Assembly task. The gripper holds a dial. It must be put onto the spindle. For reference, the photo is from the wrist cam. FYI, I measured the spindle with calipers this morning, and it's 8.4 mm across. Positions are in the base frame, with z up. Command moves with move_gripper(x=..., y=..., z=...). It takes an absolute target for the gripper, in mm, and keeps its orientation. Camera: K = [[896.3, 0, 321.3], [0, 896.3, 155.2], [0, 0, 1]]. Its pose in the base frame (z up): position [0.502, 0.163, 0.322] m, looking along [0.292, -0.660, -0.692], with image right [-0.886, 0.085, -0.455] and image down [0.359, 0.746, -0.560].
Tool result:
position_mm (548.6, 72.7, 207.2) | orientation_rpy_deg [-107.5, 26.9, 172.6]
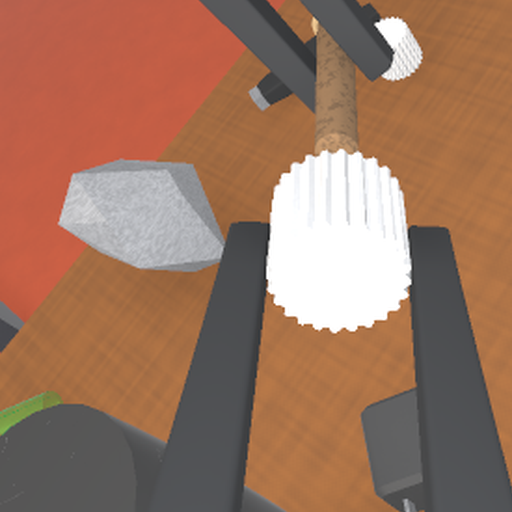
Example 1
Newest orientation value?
[-107.5, 26.9, 172.6]
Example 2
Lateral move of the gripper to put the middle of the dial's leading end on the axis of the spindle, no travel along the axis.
move_gripper(x=548.7, y=72.7, z=207.2)
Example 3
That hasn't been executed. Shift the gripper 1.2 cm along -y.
move_gripper(x=548.6, y=60.7, z=207.2)
